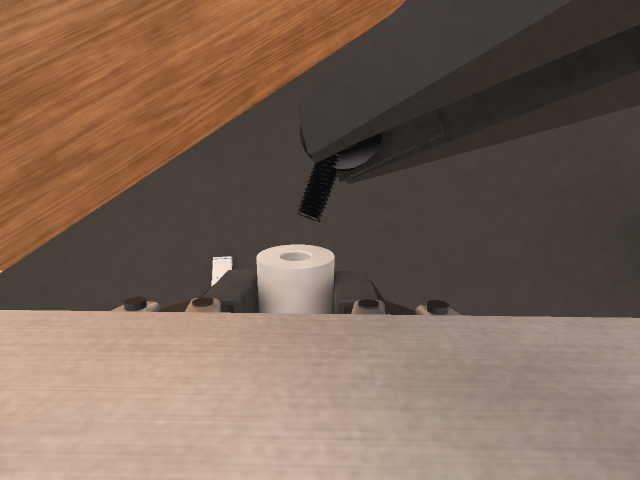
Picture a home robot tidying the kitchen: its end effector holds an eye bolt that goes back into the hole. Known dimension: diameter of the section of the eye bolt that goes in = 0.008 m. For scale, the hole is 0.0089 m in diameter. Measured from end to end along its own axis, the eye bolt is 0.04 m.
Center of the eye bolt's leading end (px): [308, 217]
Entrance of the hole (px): [295, 255]
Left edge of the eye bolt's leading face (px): [296, 213]
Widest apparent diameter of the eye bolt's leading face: 26 px
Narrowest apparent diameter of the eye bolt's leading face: 1 px
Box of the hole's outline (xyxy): [280, 250, 310, 260]
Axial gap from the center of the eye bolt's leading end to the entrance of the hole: 10 mm
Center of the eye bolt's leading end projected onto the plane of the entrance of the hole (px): [308, 249]
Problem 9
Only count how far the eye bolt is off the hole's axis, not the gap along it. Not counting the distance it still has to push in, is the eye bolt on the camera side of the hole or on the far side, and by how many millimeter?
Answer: On the far side, 6 mm.
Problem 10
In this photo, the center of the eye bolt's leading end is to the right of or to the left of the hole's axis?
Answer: Right
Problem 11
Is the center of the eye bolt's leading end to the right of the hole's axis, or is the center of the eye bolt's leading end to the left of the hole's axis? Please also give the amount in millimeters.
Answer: Right, 4 mm
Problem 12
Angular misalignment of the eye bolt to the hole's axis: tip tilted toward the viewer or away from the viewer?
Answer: Toward
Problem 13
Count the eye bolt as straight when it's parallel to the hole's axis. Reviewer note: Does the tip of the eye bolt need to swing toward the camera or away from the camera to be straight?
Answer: The tip needs to swing 15° away from the camera.
